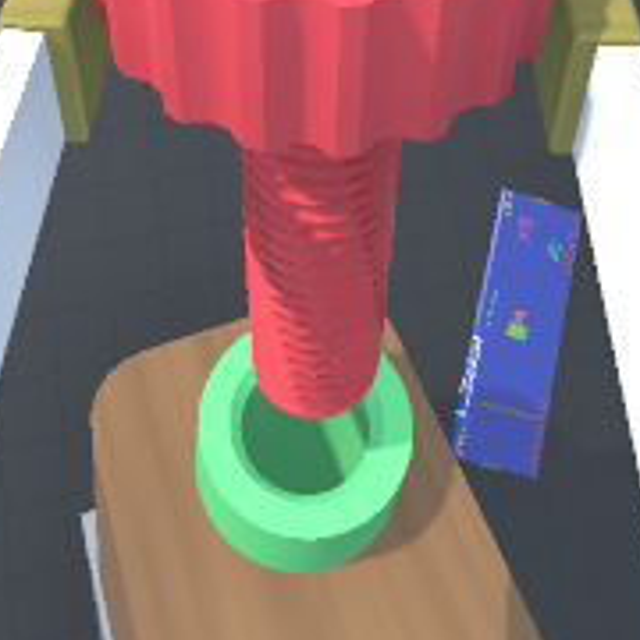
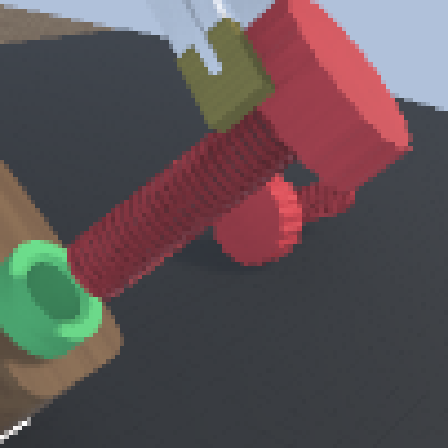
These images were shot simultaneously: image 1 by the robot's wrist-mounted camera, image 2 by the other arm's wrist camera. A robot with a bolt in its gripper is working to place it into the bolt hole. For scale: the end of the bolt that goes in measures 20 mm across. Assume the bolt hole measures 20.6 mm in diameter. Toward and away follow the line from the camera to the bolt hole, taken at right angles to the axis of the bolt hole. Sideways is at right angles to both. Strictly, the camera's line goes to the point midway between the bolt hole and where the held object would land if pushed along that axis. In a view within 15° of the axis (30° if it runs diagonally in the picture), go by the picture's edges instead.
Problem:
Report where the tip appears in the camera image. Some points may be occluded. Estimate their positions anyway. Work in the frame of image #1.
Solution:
[316, 356]

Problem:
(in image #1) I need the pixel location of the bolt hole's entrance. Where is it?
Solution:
[306, 418]

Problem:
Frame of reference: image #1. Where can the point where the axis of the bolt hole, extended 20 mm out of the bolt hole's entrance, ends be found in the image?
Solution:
[320, 352]

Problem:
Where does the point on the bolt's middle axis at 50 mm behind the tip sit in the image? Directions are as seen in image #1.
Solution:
[320, 142]

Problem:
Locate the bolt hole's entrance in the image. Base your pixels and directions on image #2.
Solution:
[57, 288]

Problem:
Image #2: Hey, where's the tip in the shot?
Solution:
[89, 271]

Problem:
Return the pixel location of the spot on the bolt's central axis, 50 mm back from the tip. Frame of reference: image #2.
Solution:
[218, 173]

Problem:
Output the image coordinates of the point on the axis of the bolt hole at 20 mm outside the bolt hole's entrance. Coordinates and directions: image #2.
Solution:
[100, 252]

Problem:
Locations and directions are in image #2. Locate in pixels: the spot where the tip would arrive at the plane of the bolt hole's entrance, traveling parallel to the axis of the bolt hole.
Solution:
[60, 296]

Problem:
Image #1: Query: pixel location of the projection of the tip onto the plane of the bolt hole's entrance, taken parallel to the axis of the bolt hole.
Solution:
[307, 402]

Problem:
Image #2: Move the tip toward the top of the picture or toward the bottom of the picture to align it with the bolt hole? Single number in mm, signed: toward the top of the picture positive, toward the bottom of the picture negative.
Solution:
2.3

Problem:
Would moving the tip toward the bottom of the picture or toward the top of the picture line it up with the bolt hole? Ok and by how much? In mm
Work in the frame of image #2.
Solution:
Up, 2.3 mm

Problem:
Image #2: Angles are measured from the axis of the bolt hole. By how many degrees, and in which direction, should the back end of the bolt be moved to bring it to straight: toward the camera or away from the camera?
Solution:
5°, toward the camera

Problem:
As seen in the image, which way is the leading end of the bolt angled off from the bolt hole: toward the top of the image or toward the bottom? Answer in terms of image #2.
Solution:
top

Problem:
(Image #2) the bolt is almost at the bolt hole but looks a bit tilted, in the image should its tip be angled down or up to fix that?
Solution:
its tip should be angled down.

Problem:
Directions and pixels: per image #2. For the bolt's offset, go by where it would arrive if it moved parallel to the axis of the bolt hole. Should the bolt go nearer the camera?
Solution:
No

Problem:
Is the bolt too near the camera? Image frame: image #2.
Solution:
Yes
